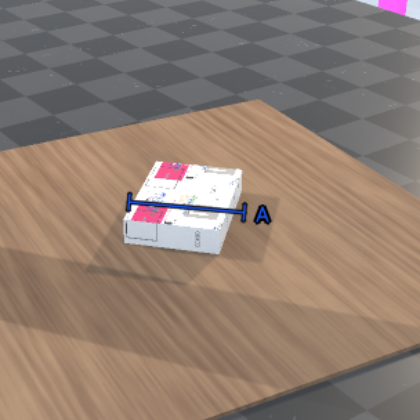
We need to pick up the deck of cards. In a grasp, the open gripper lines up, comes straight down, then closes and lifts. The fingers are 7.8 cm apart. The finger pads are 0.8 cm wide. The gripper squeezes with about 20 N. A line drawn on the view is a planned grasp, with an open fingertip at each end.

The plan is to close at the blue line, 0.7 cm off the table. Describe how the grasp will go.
It's held firmly, and lifts cleanly.
